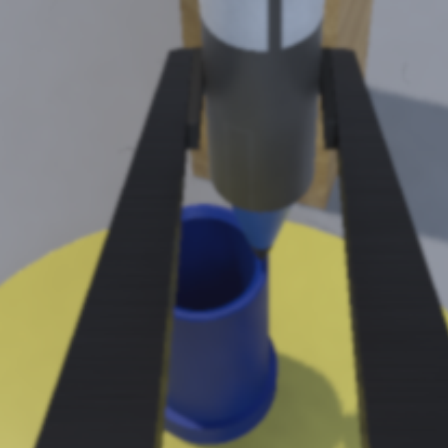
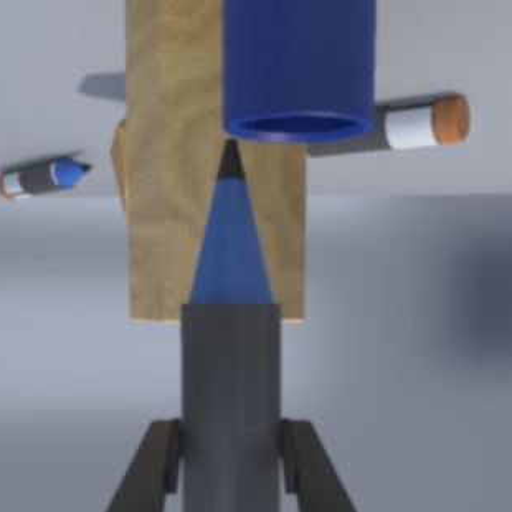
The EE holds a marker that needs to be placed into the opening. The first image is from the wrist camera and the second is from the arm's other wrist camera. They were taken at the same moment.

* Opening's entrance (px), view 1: (201, 259)
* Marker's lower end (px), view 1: (261, 256)
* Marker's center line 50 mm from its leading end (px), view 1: (261, 91)
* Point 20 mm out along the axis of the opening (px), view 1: (197, 200)
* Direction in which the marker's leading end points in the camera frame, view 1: [0.00, 0.65, 0.76]
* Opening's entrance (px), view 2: (297, 129)
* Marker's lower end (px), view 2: (231, 139)
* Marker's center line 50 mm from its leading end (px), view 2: (231, 418)
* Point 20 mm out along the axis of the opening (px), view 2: (296, 244)
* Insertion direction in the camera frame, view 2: [0.00, -0.99, -0.15]
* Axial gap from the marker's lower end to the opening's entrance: 2 mm
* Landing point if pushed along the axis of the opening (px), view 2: (231, 129)
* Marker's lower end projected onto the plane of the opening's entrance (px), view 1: (261, 261)

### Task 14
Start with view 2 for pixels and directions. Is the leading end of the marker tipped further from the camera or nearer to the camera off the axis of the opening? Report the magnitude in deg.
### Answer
0°

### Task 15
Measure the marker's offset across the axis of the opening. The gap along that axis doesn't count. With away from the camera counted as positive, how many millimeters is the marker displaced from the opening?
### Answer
-1 mm

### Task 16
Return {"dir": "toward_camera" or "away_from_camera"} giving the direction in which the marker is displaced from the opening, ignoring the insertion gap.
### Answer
{"dir": "toward_camera"}

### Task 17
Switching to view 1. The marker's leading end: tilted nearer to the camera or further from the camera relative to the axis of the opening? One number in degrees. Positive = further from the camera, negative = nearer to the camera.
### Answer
0

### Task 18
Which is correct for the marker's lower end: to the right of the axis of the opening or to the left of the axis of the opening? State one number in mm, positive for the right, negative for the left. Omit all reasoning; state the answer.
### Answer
+12

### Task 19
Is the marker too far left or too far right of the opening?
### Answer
right
